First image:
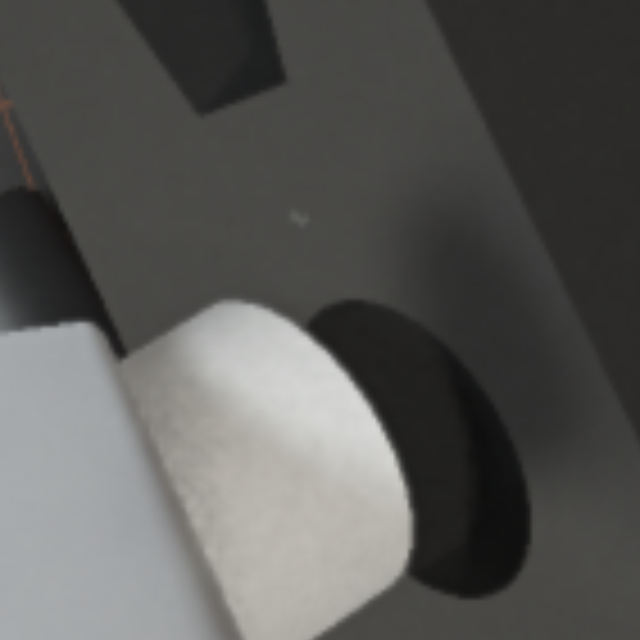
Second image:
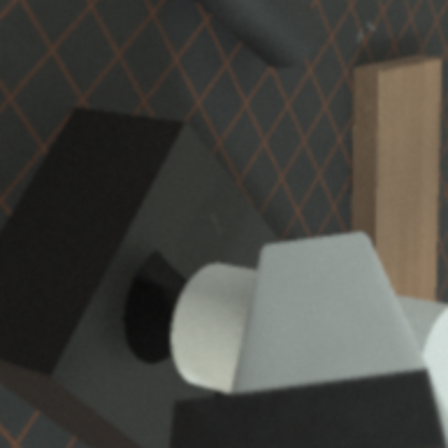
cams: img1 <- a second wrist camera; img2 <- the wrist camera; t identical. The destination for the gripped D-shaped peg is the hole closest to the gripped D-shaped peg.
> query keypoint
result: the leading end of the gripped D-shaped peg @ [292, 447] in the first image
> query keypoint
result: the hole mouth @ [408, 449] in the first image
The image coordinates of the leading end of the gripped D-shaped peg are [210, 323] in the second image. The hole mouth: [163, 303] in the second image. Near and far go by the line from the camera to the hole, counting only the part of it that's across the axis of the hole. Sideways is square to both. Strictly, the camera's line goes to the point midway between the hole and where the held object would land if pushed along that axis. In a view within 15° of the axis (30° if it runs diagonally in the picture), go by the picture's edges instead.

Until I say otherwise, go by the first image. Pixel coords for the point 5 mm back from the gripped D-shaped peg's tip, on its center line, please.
[230, 487]
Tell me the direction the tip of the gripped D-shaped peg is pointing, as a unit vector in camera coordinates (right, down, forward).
[0.80, -0.35, 0.49]
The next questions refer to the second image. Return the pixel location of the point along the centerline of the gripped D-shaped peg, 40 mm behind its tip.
[436, 373]
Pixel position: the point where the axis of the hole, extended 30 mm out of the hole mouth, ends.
[321, 344]
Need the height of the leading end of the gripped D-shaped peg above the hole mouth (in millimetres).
7.6 mm
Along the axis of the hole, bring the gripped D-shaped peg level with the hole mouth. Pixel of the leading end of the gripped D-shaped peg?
[173, 313]
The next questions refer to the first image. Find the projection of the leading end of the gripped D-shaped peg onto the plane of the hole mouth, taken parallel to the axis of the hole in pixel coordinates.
[383, 394]
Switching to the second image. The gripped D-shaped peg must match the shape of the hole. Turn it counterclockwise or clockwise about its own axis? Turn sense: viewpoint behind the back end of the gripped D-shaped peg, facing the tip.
Counterclockwise
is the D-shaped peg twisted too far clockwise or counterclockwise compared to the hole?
clockwise
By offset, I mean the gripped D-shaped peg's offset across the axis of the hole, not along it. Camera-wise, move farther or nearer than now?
Nearer
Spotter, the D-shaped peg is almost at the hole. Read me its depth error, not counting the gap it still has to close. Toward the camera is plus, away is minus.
-3.3 mm
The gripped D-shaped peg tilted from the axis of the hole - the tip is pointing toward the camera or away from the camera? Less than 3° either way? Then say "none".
none
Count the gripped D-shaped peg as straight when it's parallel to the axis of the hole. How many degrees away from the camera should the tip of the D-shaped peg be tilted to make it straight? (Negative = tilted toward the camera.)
-2°
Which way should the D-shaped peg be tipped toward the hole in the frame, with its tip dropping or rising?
rising
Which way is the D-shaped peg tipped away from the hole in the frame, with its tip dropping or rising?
dropping
